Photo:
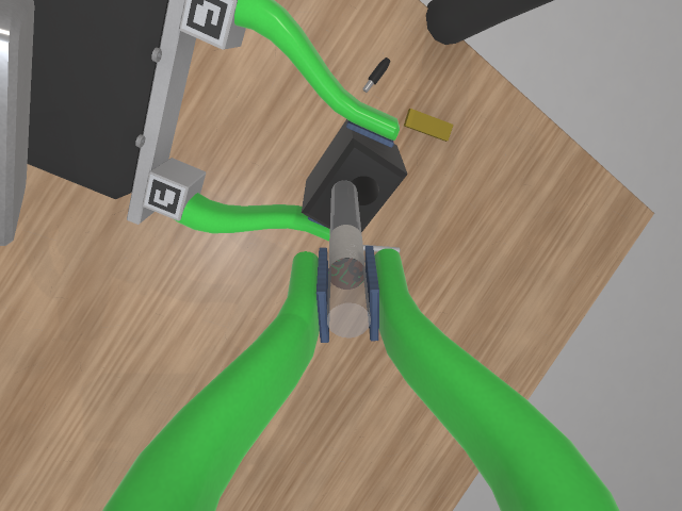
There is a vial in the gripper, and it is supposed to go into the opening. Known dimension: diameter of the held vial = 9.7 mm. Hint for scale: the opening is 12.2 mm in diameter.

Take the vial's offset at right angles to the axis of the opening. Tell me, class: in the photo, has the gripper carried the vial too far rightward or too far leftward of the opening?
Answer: It has carried it too far leftward.

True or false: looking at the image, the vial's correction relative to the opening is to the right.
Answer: True

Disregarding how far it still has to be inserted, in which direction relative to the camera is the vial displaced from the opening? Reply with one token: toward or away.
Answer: toward

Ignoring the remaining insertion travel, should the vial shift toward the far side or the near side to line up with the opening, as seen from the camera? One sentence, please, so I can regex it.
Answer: It should shift toward the far side.

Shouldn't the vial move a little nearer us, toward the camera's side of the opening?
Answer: No

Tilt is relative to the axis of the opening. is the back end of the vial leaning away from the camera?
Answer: no

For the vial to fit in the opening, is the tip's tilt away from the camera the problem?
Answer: Yes
